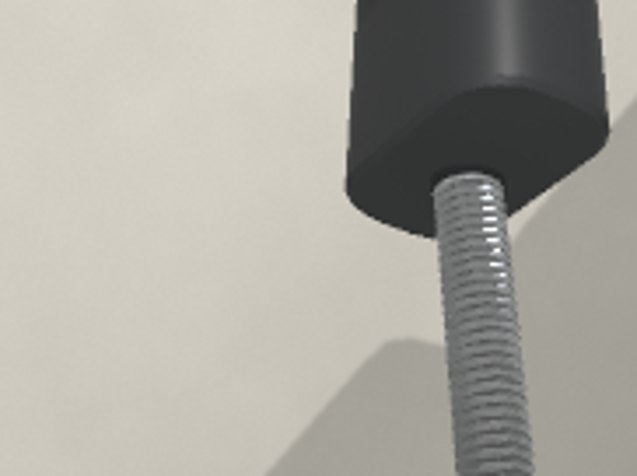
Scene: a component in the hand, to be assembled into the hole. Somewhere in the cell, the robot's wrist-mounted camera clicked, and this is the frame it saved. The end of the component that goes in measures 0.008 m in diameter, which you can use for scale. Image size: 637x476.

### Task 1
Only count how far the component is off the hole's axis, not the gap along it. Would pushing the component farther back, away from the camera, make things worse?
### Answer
No
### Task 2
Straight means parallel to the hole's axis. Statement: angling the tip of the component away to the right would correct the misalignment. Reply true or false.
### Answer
true
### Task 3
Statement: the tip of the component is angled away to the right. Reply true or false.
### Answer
false
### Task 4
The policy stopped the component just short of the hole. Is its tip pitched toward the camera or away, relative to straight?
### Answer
Its tip is pitched toward the camera.
